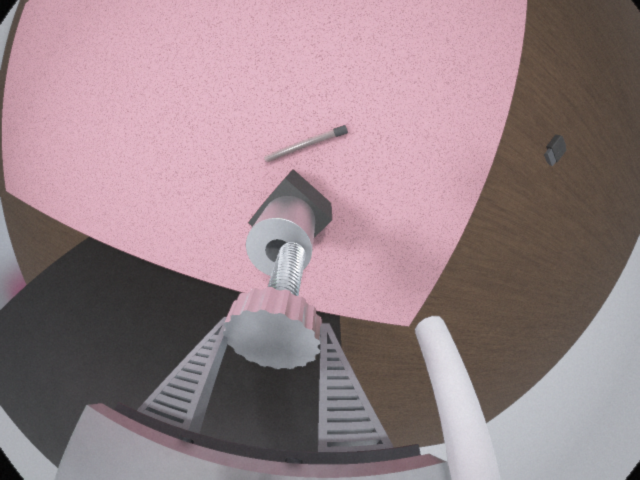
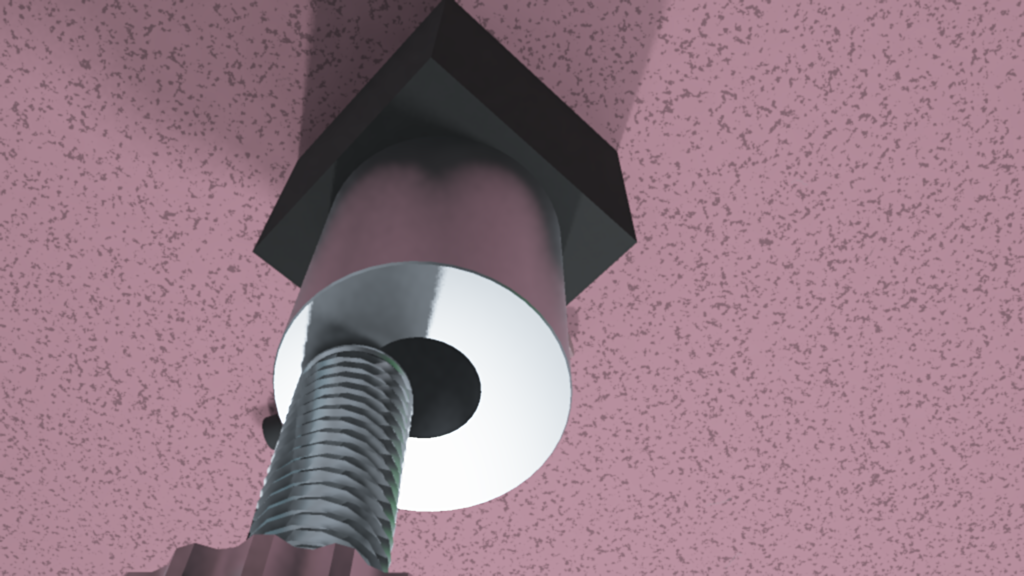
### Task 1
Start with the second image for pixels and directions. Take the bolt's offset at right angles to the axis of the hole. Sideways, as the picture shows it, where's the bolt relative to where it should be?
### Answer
Too far left

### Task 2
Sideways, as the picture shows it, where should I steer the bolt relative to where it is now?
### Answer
Further right

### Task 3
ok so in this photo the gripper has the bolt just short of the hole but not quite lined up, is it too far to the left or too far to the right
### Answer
too far to the left

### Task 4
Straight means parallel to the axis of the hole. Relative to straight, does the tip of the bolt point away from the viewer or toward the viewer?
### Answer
away

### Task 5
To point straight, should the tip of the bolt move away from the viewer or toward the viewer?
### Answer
toward

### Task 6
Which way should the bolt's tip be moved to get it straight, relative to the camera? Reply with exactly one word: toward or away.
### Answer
toward
